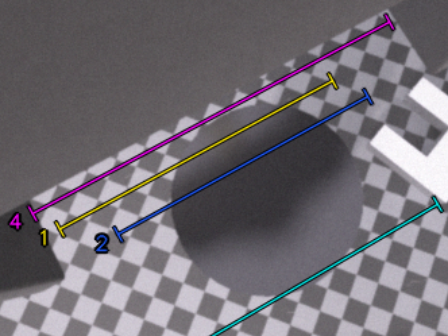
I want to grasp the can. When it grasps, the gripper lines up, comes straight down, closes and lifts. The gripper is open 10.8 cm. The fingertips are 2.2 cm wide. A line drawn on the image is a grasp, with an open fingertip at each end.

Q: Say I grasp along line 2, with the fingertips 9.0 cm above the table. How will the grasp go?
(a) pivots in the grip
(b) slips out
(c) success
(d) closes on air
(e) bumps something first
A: c
